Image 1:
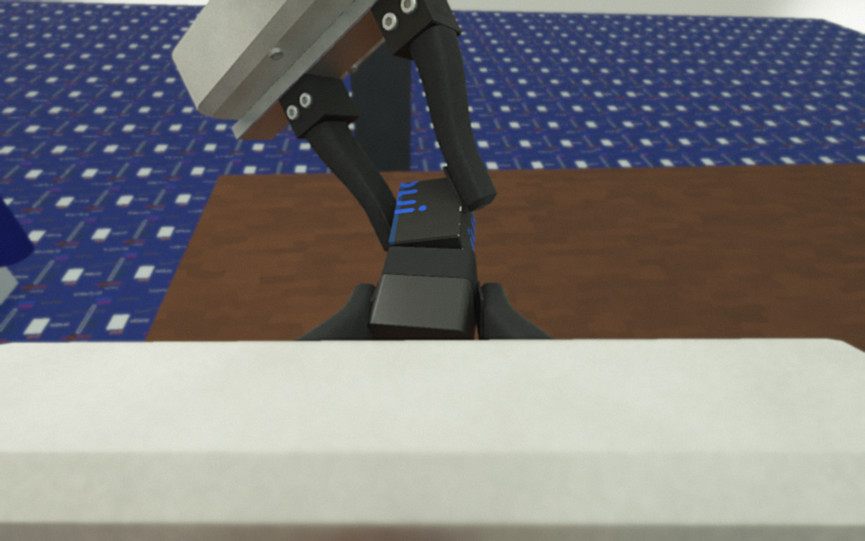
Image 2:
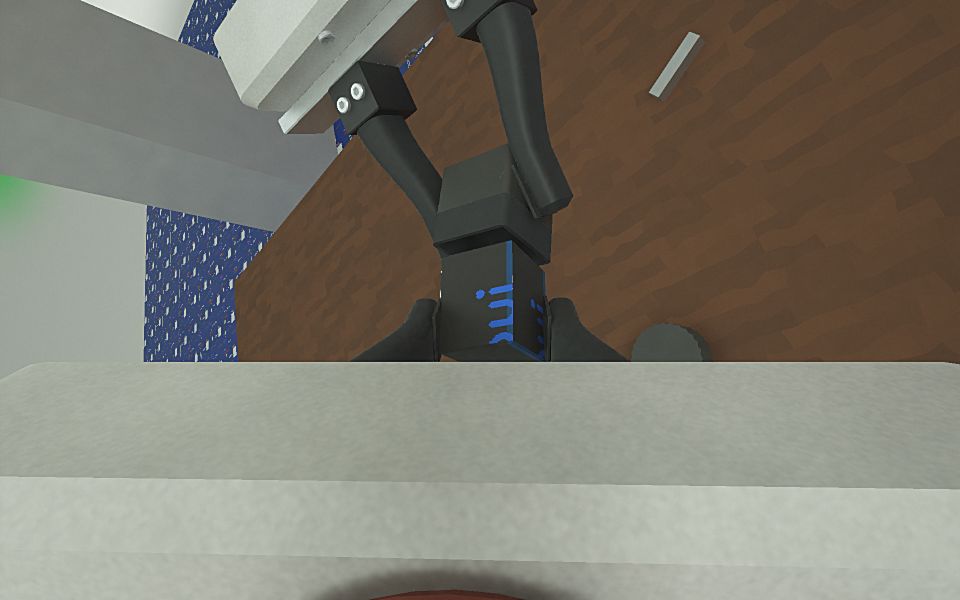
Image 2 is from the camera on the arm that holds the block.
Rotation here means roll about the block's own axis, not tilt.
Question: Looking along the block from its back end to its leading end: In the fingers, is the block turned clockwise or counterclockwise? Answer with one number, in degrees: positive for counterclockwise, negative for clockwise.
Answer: 26
